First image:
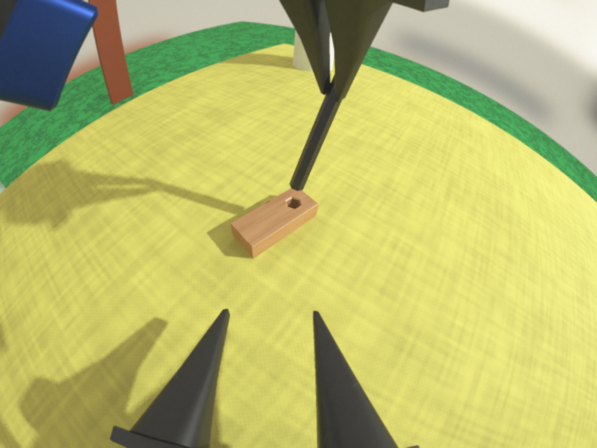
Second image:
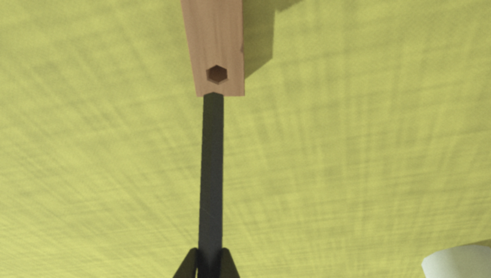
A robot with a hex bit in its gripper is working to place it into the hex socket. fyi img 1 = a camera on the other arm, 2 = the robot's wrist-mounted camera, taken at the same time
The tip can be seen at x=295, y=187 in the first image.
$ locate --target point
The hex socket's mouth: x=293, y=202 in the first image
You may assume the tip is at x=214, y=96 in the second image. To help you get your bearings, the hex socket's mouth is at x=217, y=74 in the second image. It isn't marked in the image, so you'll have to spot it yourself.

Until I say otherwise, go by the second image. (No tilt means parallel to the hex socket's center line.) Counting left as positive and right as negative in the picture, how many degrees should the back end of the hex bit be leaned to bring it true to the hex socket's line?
3.2°
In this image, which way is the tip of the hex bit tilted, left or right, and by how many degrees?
Left, 3.2 degrees
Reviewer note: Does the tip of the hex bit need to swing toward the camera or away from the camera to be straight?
The tip needs to swing 21.1° away from the camera.
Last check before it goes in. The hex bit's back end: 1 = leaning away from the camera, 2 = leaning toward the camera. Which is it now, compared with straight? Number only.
1
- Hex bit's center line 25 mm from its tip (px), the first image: x=310, y=152
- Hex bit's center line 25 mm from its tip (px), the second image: x=212, y=154
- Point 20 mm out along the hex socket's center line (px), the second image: x=215, y=105
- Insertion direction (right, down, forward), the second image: [-0.01, -0.75, 0.67]
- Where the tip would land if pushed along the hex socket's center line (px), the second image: x=215, y=74
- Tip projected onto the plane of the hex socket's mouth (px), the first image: x=294, y=203
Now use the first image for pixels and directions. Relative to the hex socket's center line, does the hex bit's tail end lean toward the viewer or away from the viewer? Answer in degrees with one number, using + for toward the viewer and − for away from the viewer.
-15.9
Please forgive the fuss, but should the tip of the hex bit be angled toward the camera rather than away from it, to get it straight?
No
